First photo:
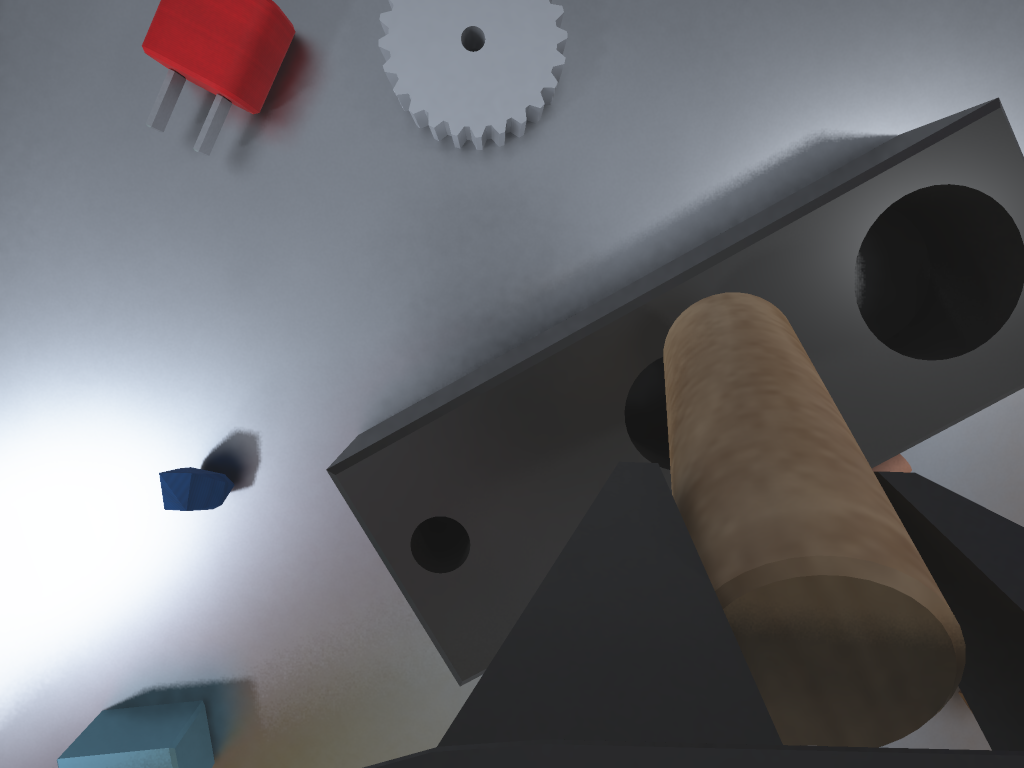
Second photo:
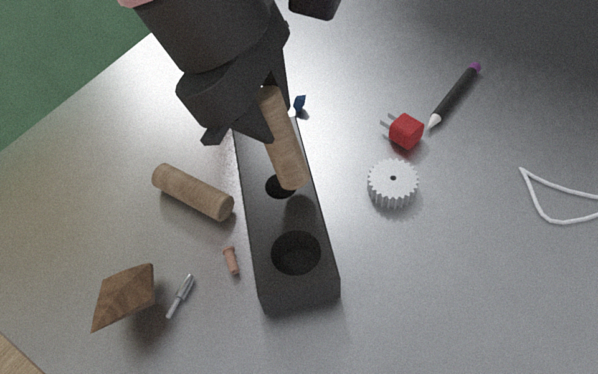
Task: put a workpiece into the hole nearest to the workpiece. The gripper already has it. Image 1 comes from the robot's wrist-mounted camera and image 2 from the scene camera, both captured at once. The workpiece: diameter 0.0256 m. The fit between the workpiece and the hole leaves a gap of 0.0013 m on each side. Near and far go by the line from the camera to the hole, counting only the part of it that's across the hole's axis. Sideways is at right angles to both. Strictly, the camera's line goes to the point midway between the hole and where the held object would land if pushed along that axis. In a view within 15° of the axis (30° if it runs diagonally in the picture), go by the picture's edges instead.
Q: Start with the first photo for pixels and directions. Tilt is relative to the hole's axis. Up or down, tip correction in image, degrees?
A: Down 20°

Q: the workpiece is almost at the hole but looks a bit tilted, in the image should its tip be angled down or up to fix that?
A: its tip should be angled down.

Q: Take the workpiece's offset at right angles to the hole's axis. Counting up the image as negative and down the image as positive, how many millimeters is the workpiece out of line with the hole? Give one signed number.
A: -15.7 mm

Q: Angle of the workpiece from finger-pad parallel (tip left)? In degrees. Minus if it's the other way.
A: -11

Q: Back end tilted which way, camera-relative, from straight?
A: Toward the camera.

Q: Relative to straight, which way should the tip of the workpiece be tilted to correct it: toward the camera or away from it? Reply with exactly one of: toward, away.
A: toward

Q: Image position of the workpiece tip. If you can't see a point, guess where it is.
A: (727, 351)

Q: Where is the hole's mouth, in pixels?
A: (685, 412)

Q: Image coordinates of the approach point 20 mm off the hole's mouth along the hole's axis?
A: (712, 430)

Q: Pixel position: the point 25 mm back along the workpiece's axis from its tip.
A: (743, 406)

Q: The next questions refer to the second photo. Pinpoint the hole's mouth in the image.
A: (281, 185)

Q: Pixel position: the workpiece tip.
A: (295, 180)

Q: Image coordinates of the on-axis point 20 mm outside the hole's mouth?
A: (278, 171)

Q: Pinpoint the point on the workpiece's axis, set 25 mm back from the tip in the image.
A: (286, 156)

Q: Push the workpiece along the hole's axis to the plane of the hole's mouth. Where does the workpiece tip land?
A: (297, 192)

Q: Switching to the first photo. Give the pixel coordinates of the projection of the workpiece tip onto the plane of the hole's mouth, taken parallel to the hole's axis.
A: (701, 344)

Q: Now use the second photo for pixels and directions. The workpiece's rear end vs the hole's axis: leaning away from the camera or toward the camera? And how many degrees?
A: Away, 18 degrees

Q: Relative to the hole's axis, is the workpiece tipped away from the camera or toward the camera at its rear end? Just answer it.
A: Away

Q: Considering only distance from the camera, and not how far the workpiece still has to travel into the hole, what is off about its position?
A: It is too close to the camera

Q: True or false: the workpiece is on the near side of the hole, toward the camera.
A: True

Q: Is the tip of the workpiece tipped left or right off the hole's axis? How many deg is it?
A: Right, 10 degrees

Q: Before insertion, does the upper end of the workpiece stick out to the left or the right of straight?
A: left
